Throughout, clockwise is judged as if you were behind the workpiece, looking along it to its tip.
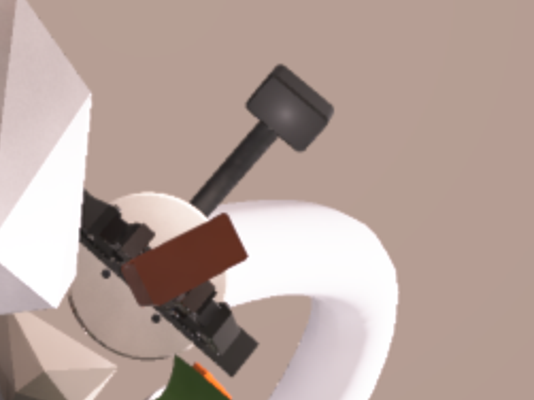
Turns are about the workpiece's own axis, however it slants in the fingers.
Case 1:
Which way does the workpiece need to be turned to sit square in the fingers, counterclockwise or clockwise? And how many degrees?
Clockwise, 23 degrees
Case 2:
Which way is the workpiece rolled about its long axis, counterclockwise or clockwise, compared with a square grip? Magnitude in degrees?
Counterclockwise, 23 degrees
